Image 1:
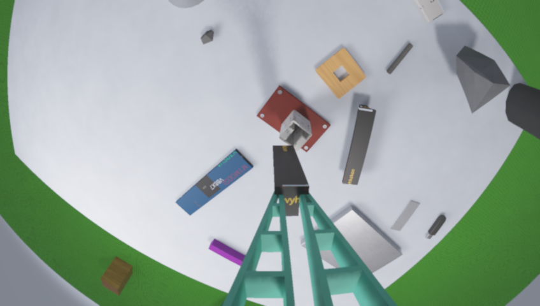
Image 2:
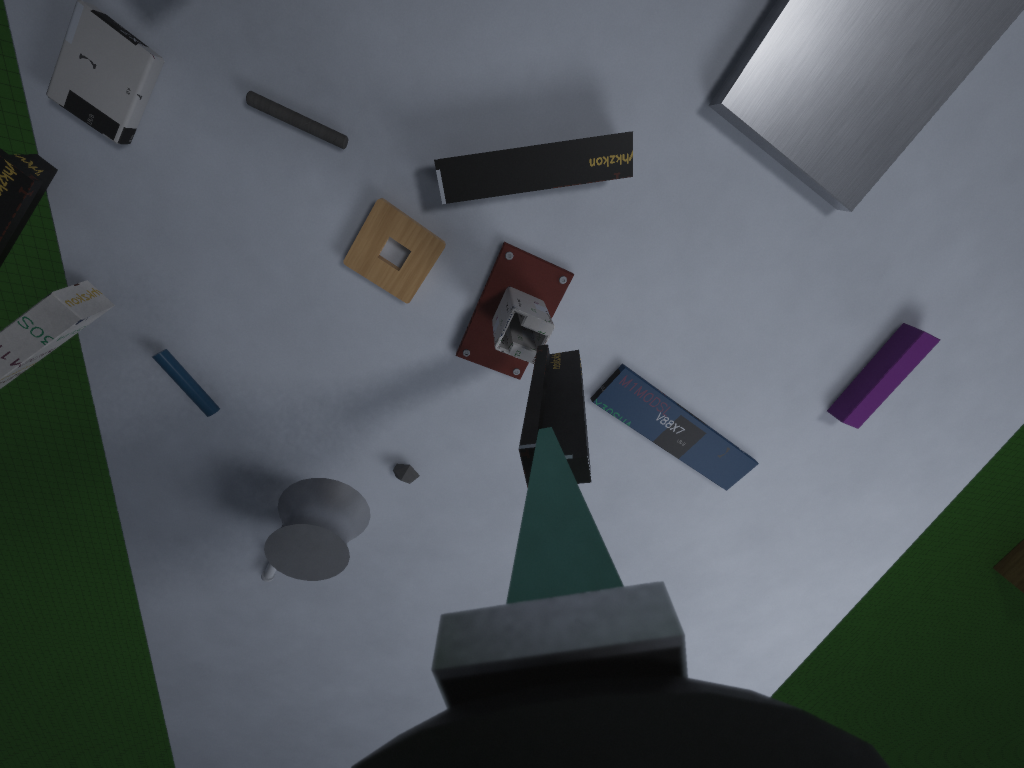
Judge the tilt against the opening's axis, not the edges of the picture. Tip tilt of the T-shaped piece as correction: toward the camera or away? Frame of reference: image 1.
As correction, the tip should be tilted 10° toward the camera.
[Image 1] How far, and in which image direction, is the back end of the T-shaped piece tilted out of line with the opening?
6° to the right
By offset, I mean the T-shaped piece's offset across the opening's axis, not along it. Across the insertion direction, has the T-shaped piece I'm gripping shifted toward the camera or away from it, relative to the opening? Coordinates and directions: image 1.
It has shifted away from the camera.
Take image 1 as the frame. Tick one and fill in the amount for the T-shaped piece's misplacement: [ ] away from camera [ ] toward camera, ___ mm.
Away from camera, 16.7 mm
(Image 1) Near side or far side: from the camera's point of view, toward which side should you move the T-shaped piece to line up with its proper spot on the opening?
Near side
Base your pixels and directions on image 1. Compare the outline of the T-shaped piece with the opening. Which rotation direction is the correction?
Clockwise
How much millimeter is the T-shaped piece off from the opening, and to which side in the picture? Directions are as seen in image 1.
11.0 mm to the left
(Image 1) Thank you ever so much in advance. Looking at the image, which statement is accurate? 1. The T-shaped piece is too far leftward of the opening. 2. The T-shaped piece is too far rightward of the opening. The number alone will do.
1
